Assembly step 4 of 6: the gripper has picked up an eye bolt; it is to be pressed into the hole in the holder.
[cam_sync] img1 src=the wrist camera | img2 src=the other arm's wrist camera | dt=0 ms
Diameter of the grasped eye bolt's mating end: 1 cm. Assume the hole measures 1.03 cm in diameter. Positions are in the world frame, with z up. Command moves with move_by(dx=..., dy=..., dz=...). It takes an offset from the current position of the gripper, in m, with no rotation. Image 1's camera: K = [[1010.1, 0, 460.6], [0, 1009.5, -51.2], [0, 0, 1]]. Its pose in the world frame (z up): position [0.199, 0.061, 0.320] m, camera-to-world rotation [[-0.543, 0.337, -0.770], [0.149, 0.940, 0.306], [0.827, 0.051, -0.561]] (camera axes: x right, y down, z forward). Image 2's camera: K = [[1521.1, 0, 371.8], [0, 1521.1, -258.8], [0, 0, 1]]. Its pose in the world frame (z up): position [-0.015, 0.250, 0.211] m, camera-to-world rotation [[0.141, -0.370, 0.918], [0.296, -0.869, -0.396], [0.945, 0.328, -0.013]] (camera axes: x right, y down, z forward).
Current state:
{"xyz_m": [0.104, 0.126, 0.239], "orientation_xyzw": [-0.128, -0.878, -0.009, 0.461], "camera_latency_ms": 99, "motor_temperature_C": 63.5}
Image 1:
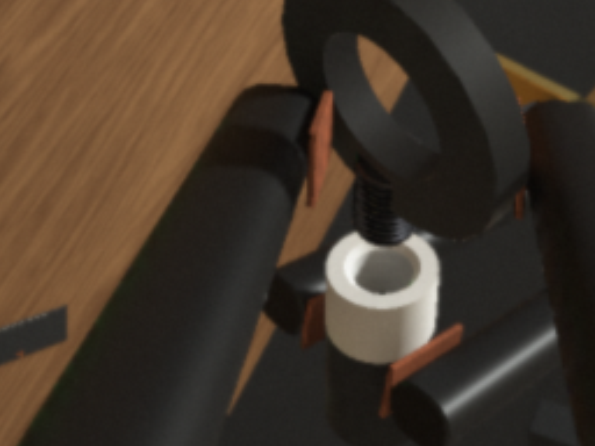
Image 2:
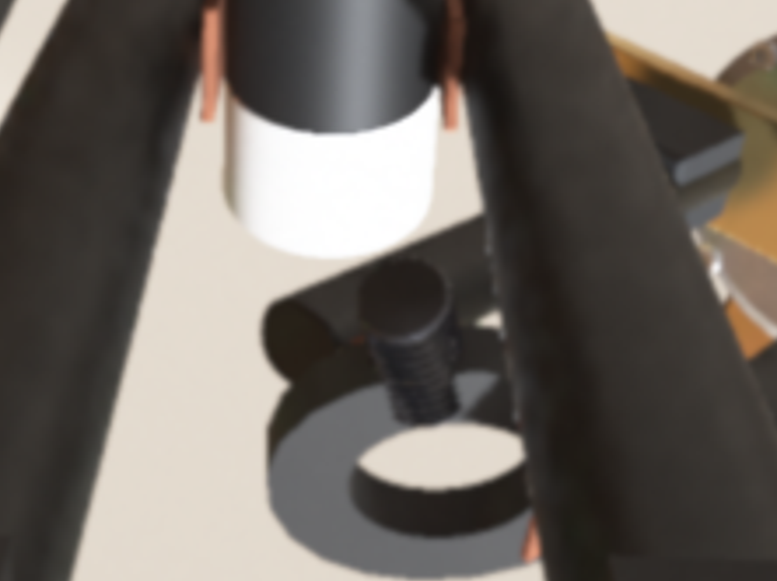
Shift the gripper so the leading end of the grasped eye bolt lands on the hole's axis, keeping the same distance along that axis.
move_by(dx=-0.009, dy=-0.002, dz=-0.007)
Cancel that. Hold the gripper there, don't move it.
move_by(dx=0.000, dy=0.000, dz=0.000)
